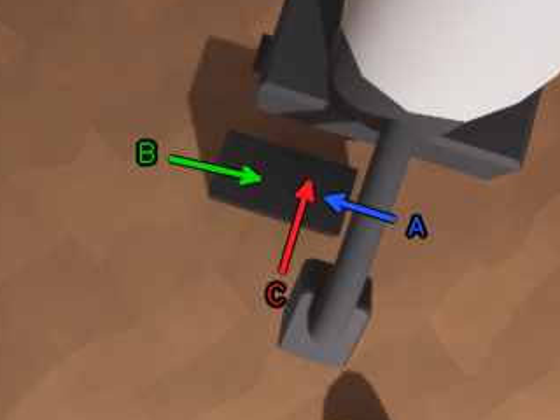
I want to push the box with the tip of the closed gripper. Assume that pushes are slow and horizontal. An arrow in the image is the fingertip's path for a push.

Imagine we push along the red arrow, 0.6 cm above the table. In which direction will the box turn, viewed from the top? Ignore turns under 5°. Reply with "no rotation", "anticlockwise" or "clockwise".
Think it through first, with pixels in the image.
The push goes from (282, 271) to (308, 183).
In the image, it goes mostly up.
The center of mass is at (281, 184).
The push's line passes right of the center of mass.
Pushing up, right of the center of mass, turns it counterclockwise.
Answer: anticlockwise
